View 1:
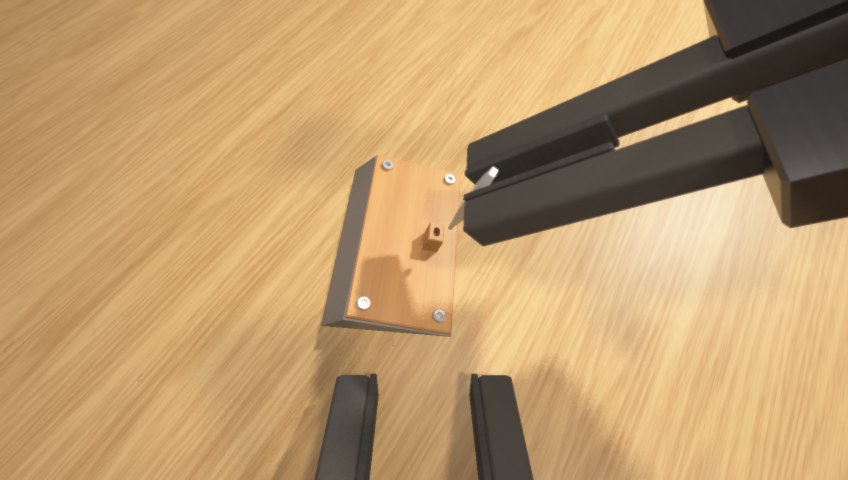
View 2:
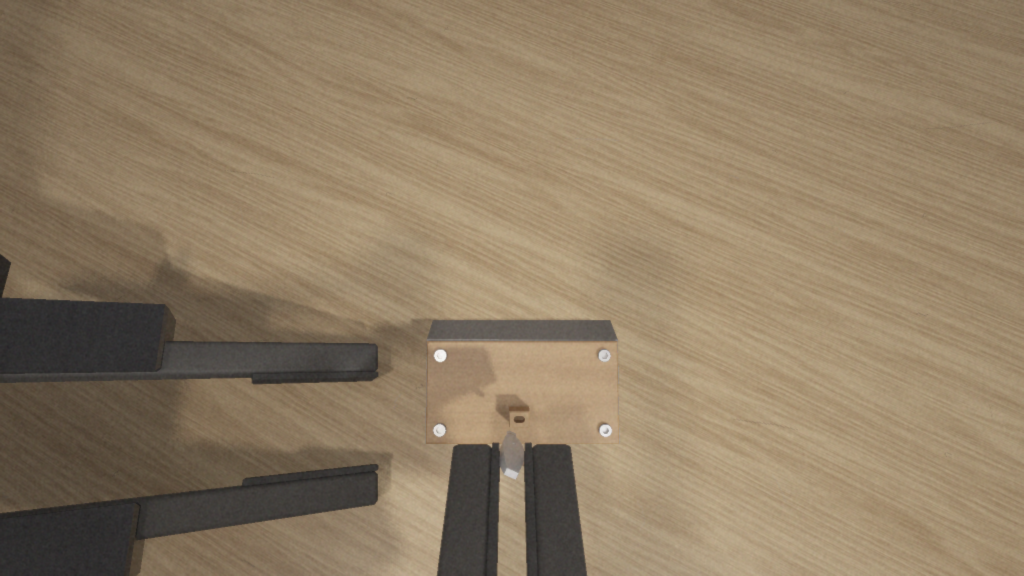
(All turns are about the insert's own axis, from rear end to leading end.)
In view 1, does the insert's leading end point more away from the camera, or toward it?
Away
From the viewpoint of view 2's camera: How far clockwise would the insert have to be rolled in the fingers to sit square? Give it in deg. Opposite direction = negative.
-24
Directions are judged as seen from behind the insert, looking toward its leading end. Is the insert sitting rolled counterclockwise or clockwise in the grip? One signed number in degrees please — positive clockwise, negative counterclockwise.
24
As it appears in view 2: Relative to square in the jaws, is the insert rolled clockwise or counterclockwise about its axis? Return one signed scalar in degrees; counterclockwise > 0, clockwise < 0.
-24
